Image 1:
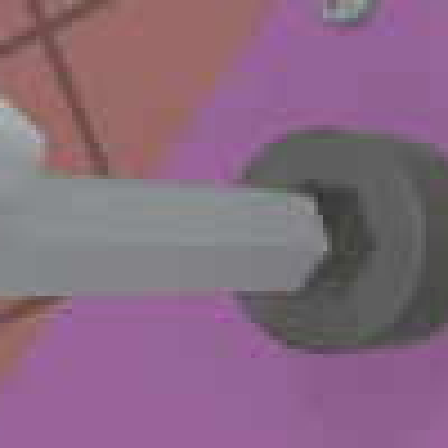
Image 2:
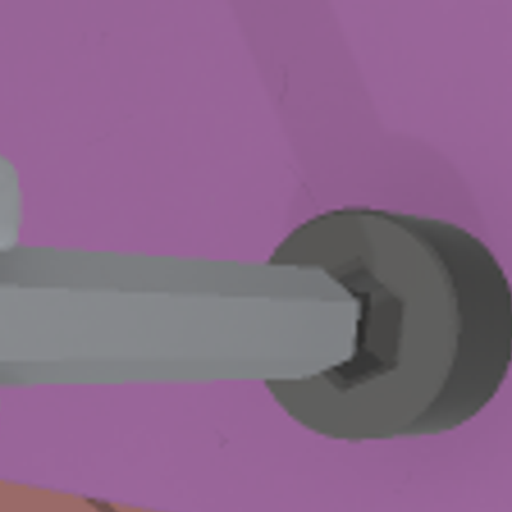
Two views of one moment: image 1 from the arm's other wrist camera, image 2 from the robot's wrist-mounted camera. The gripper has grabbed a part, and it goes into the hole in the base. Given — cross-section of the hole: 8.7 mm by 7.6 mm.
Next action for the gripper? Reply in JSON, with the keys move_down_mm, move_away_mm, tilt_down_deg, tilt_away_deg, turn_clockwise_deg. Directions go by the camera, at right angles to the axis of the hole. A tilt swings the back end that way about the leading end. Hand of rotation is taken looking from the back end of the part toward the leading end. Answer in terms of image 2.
{"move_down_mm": 0.0, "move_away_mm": 0.0, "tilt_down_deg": 0, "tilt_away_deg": 0, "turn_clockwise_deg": 0}
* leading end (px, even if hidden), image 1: (285, 239)
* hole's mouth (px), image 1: (319, 240)
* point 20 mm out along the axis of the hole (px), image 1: (166, 236)
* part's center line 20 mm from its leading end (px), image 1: (125, 234)
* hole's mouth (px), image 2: (350, 324)
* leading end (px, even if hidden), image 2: (317, 323)
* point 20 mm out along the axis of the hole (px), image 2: (200, 319)
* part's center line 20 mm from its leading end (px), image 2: (153, 319)
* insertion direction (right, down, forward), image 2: [0.30, 0.00, 0.95]
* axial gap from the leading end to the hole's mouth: 5 mm
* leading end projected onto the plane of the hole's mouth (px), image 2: (350, 324)
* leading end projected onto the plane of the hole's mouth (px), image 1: (319, 239)
